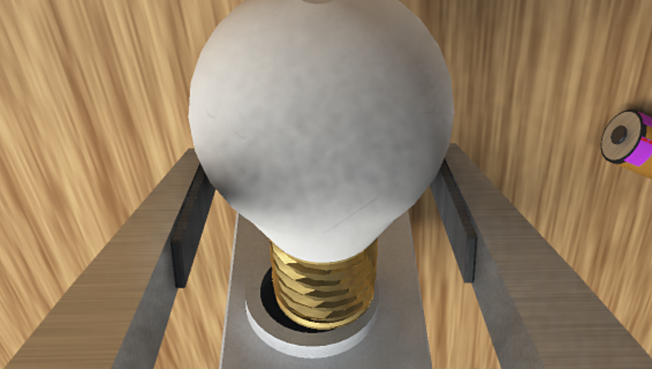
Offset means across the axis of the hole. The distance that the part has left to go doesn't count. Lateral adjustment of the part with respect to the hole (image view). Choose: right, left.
Left

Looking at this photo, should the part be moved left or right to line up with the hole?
It should be moved left.

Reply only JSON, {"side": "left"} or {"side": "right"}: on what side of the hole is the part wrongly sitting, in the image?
{"side": "right"}

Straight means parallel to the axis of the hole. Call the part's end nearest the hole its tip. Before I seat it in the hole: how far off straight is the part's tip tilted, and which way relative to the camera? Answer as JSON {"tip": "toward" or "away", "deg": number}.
{"tip": "away", "deg": 2}

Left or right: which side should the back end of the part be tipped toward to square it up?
Right

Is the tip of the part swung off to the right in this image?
Yes.

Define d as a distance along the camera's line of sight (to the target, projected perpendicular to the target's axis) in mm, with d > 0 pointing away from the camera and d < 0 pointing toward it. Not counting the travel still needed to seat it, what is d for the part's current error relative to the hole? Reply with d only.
-2

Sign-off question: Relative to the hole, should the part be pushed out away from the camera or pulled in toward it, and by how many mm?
Out away from the camera, 2 mm
